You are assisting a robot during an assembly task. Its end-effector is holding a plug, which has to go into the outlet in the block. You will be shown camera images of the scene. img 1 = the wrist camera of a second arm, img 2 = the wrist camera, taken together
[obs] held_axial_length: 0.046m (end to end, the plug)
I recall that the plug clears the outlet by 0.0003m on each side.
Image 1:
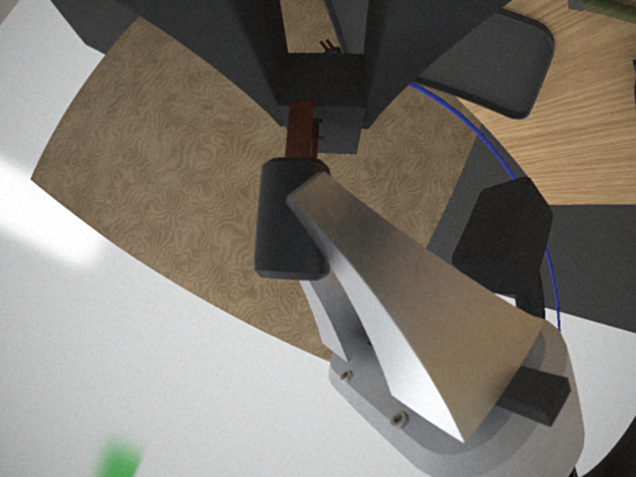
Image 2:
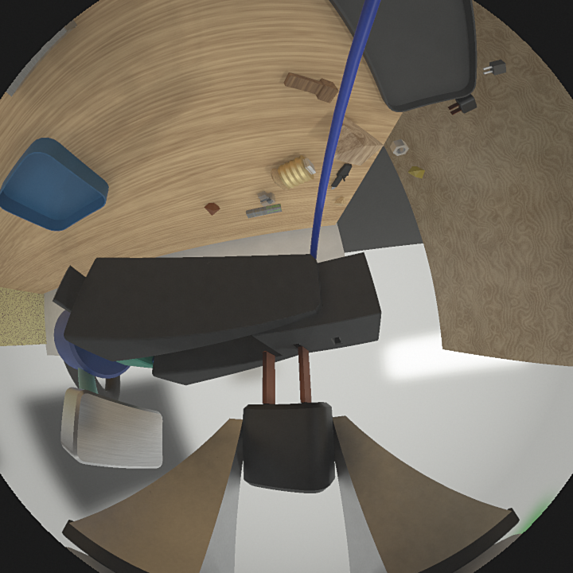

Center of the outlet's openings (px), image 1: (312, 129)
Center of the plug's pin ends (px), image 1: (305, 112)
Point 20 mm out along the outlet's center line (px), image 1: (309, 189)
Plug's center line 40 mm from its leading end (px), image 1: (296, 255)
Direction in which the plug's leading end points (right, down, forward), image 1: [0.05, -0.99, 0.10]
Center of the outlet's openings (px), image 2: (317, 344)
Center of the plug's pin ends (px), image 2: (285, 350)
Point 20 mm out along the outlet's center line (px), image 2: (321, 407)
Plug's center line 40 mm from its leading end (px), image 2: (288, 468)
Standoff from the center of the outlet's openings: 0.2 mm
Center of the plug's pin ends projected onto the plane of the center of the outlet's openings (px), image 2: (285, 350)
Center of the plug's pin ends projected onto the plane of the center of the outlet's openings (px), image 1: (305, 112)
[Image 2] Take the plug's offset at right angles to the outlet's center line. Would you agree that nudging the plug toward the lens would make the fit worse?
No
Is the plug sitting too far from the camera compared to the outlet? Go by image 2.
Yes
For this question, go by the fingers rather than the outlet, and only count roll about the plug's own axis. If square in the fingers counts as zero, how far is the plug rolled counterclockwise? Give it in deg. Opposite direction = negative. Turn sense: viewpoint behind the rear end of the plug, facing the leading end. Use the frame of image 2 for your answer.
+23.6
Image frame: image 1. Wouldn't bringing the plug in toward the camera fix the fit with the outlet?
No
